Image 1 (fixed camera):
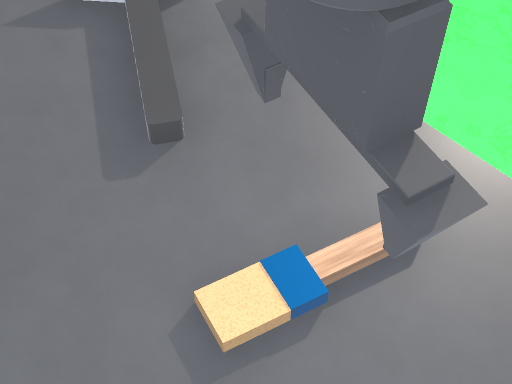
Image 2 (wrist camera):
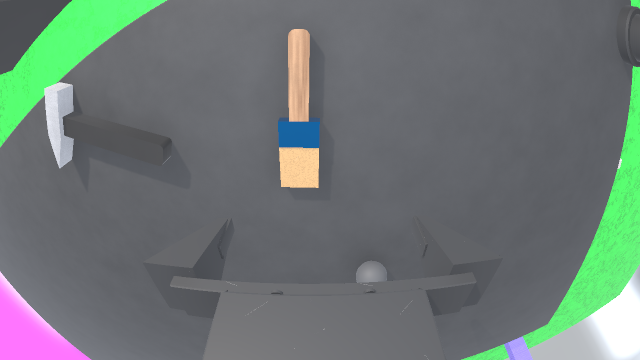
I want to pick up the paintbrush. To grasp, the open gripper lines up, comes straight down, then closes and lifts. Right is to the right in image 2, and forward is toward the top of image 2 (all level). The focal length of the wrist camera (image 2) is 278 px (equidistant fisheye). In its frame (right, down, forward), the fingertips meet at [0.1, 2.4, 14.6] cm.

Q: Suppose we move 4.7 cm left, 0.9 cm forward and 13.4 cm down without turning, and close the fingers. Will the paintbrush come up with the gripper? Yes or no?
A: Yes
